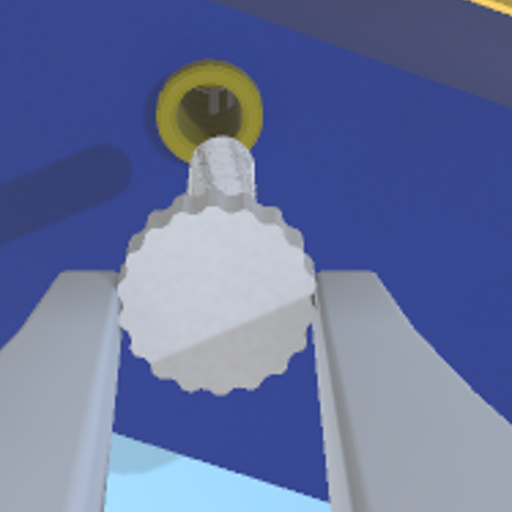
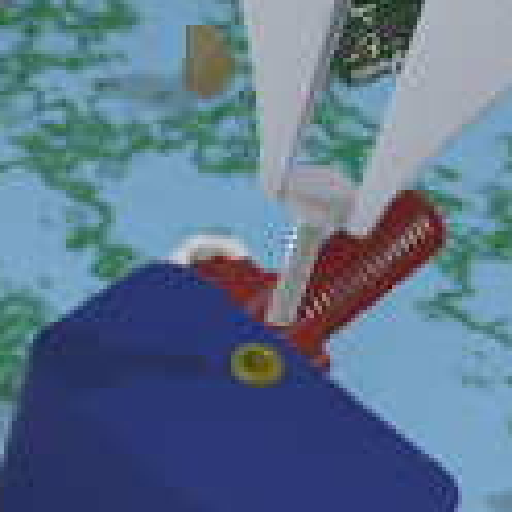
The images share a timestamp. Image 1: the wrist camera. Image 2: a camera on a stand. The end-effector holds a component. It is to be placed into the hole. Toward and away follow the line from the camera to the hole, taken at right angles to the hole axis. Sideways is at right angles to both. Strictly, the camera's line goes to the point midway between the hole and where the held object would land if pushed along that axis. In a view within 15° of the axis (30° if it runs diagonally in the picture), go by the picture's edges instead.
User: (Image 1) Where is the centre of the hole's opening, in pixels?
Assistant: [209, 117]
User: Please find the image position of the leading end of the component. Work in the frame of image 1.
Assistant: [222, 166]
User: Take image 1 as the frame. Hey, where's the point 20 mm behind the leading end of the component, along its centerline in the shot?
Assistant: [219, 239]
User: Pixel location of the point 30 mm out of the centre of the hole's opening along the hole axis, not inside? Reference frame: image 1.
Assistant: [207, 233]
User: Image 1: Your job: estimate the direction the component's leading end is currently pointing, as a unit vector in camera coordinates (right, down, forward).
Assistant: [0.01, -0.26, 0.96]
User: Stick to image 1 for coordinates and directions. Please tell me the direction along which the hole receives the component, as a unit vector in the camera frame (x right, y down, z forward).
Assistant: [0.00, -0.32, 0.95]
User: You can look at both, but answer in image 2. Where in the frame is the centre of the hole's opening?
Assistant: [257, 360]
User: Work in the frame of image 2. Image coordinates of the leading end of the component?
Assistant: [279, 317]
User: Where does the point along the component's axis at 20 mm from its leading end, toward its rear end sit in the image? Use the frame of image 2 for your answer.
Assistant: [305, 242]
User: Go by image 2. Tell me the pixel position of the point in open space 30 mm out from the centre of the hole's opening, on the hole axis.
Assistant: [295, 255]
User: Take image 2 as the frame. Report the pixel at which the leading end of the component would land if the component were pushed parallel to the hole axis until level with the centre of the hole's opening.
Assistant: [262, 363]
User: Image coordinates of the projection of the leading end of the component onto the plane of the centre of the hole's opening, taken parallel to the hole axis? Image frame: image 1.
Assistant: [221, 119]
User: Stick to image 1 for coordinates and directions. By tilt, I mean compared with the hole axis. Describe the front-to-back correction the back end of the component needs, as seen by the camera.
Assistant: Leaning away from the camera
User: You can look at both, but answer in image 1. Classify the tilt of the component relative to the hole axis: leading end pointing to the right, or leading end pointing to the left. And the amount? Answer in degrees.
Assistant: 1° right
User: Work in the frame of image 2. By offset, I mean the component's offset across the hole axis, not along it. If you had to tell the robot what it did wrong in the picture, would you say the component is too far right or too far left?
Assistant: I'd say it's too far right.
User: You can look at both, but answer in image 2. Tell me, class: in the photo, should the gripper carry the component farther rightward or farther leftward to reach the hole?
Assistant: It should carry it farther leftward.
